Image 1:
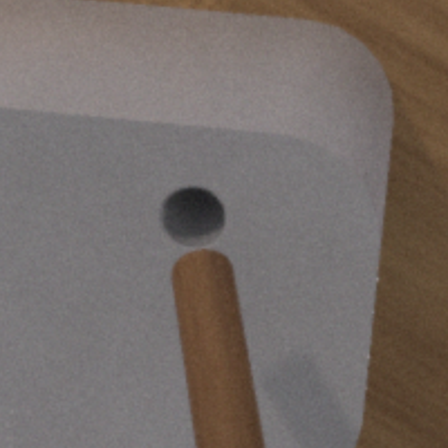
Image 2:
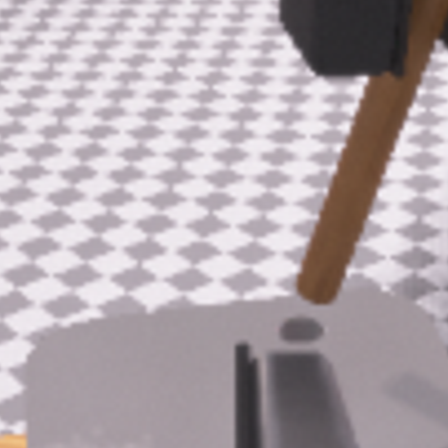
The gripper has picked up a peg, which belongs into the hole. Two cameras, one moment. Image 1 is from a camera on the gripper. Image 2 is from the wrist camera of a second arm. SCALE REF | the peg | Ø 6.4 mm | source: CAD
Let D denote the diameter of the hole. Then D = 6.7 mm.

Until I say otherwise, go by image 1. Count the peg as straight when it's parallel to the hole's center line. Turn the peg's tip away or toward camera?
away
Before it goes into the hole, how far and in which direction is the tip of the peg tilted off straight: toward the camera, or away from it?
13° toward the camera
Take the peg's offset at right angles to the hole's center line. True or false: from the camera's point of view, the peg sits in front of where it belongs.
False
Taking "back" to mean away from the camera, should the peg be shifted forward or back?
forward
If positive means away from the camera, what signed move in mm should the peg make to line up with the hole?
-2 mm
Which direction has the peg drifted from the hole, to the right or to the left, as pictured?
It has drifted to the right.
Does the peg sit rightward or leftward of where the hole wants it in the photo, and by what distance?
Rightward, 3 mm
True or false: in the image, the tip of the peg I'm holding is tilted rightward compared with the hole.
False
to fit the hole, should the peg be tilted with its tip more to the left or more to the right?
right
